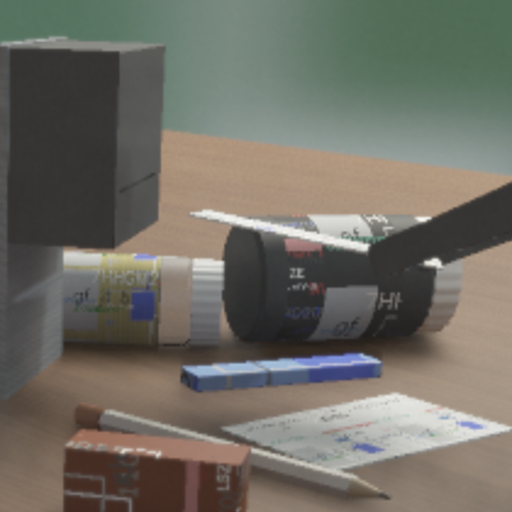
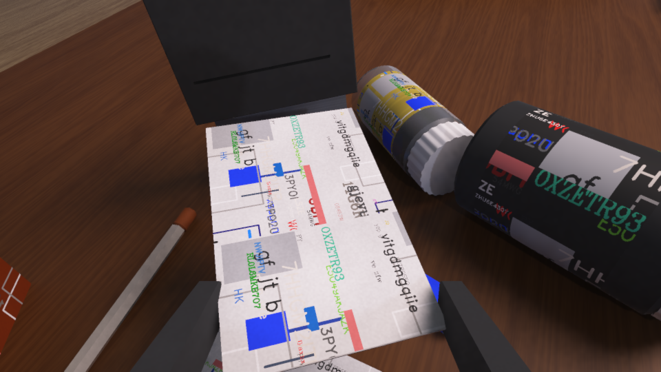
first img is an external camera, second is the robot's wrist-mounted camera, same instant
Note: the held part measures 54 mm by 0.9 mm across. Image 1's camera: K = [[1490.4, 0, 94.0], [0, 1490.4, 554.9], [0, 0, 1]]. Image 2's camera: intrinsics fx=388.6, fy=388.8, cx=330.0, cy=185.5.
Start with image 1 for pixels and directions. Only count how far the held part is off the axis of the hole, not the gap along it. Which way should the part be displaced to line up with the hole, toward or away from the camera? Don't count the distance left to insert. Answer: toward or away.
toward
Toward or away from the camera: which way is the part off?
Away from the camera
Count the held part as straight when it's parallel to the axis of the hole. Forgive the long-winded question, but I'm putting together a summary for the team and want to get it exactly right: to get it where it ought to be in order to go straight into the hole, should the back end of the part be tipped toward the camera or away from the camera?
Toward
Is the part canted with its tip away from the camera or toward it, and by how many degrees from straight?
Tip toward the camera, 4°
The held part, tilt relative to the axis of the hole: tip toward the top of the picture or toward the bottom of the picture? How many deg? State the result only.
up, 8°
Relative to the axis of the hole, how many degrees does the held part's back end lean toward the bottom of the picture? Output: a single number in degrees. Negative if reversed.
+8
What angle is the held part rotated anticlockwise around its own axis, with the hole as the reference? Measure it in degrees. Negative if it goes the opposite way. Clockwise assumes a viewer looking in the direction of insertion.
-7
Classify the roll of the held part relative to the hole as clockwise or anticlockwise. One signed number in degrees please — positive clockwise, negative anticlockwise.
+7
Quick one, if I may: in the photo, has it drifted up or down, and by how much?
Down, 9.2 mm
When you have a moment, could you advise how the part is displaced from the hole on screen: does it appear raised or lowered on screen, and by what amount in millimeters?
Lowered, 9.2 mm
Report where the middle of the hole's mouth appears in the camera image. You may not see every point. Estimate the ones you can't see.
(137, 182)
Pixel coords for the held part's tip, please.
(198, 213)
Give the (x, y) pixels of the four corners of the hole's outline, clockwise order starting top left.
(120, 189), (154, 172), (154, 176), (120, 193)
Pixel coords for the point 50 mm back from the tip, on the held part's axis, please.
(338, 242)
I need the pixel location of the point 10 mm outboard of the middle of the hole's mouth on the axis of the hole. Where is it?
(165, 184)
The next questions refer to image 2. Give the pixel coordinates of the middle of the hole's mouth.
(262, 69)
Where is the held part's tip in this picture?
(281, 118)
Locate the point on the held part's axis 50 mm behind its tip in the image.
(309, 229)
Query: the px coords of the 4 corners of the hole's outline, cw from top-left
(195, 81), (327, 55), (327, 58), (196, 84)
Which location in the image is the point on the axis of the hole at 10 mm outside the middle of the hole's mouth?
(264, 81)
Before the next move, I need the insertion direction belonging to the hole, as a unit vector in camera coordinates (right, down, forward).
[-0.19, -0.66, 0.73]
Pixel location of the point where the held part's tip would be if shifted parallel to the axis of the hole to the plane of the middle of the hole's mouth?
(276, 89)
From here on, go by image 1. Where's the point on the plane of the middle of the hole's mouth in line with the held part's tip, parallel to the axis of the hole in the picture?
(139, 209)
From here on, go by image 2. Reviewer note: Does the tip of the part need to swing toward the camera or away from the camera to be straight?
The tip needs to swing 8° away from the camera.
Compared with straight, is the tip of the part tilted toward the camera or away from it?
The tip is tilted 8° toward the camera.
